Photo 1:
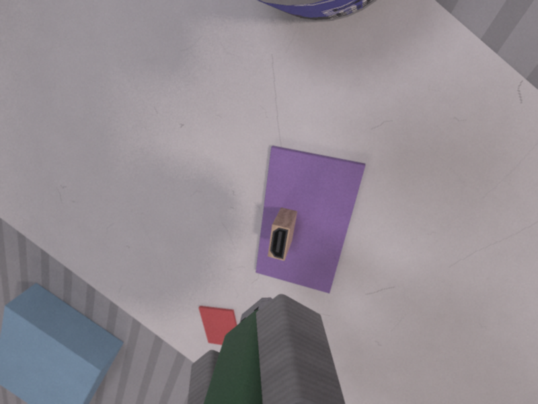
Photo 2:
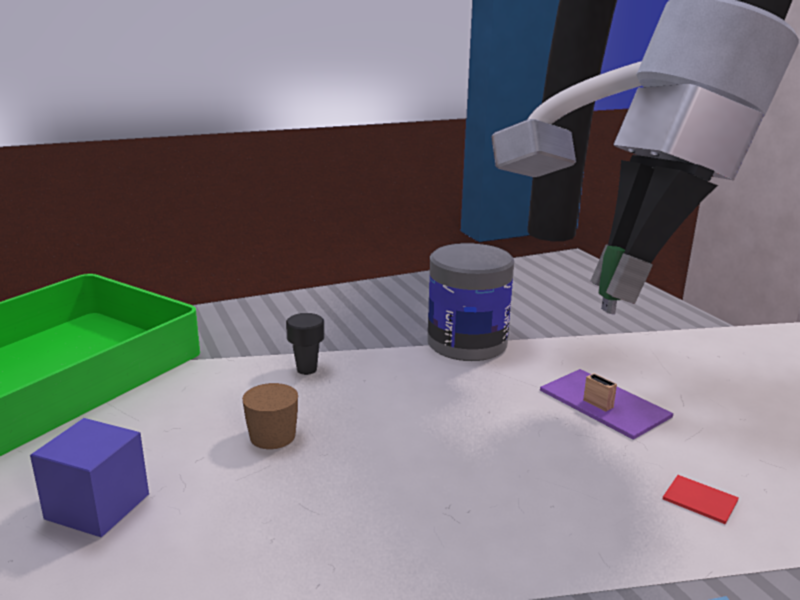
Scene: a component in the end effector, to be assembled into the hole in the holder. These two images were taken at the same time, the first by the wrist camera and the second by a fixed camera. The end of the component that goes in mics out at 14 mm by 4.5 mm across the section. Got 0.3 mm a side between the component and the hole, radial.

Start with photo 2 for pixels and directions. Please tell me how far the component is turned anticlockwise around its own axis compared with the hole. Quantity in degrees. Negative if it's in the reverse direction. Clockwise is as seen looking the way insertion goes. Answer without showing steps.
-35

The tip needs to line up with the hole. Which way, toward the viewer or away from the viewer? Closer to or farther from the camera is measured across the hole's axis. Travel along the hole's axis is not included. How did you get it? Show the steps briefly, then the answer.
Photo 2: tip at (607, 311), hole at (601, 380)
Photo 1: tip at (257, 309), hole at (278, 243)
Let g be the gap along the axis, d the offset away from photo 2's camera, and s the offset to the right in photo 2
s ≈ -2.1 mm
In photo 2 it looks 42.0 mm out along the axis: 0.88 g + 0.47 d = 42.0
In photo 1 it looks 21.9 mm out along the axis: 0.59 g - 0.58 d + 0.57 s = 21.9
Solving: g = 44.7 mm, d = 5.7 mm
=> Toward

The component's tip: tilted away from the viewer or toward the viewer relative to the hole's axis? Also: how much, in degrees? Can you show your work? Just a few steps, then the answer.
If it were straight, the component would be seen about 67° from end-on
It's seen about 77° from end-on
Its back end leans 77 - 67 = 10° away from the viewer, so its tip points toward the viewer
=> 10° toward
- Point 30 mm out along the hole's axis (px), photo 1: (259, 287)
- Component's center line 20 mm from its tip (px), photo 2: (612, 279)
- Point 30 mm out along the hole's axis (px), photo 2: (607, 337)
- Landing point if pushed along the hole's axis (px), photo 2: (598, 375)
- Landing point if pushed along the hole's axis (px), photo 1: (287, 236)

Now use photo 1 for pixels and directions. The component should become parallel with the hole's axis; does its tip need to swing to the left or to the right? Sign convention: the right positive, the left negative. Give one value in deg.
7

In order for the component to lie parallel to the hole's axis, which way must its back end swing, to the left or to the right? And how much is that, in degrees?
7° left
